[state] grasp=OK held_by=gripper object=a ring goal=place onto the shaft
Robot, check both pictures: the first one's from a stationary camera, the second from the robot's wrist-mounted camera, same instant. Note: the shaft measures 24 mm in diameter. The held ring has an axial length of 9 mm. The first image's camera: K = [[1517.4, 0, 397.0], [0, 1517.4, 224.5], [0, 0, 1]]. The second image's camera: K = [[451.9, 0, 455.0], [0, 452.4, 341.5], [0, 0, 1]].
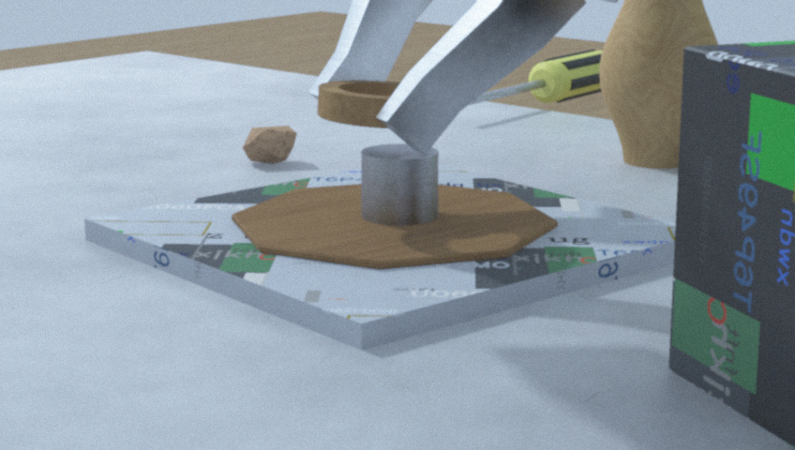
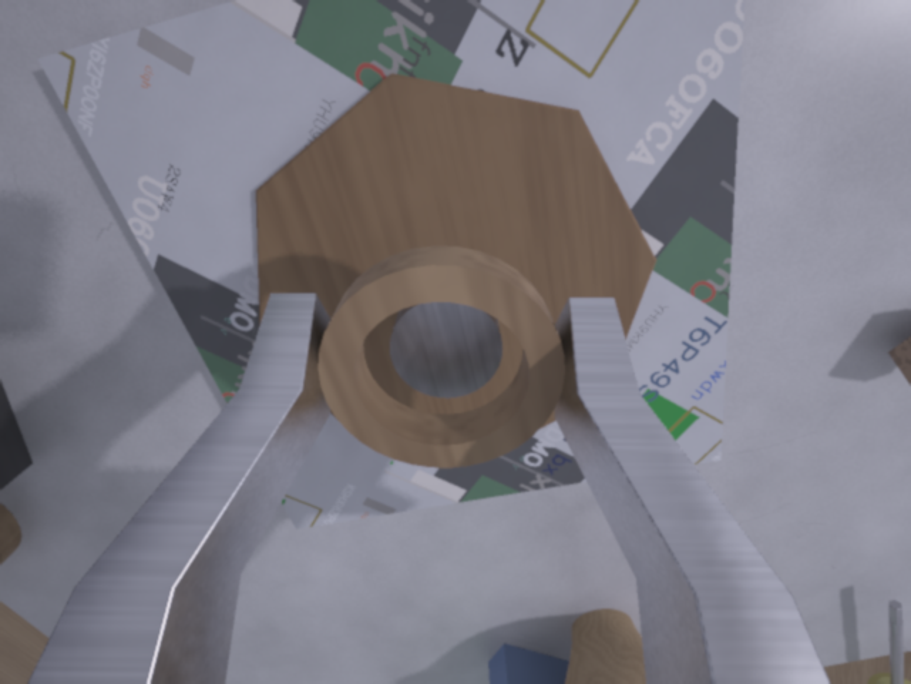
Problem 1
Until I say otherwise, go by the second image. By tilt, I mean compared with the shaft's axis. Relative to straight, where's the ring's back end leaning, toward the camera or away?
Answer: It's leaning away from the camera.
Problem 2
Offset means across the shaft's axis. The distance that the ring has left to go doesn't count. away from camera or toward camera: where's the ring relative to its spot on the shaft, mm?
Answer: toward camera, 5 mm
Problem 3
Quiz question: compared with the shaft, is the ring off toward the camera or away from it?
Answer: Toward it
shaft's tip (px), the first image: [399, 151]
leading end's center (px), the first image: [384, 118]
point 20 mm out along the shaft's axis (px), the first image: [399, 87]
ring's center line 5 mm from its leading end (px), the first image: [385, 102]
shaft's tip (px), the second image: [446, 350]
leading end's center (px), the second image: [443, 352]
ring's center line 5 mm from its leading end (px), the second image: [442, 368]
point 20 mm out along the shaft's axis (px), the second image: [443, 405]
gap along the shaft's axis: 11 mm
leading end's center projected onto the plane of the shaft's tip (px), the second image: [444, 327]
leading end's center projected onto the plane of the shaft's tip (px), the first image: [384, 153]
